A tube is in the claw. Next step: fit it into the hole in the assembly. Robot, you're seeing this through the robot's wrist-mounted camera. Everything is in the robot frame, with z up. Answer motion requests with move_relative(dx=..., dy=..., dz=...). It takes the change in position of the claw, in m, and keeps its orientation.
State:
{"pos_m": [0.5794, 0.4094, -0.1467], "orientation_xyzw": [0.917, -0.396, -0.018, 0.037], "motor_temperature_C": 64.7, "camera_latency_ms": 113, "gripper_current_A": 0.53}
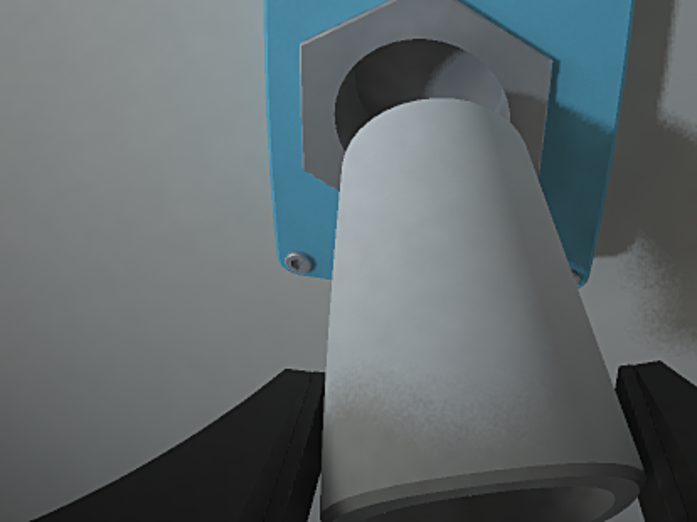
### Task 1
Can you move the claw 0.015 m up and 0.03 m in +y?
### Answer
move_relative(dx=0.0000, dy=0.0300, dz=0.0150)
